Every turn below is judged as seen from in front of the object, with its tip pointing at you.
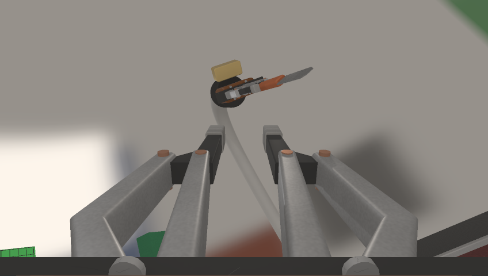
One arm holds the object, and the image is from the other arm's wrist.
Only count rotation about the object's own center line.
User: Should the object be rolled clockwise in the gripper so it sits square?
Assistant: yes
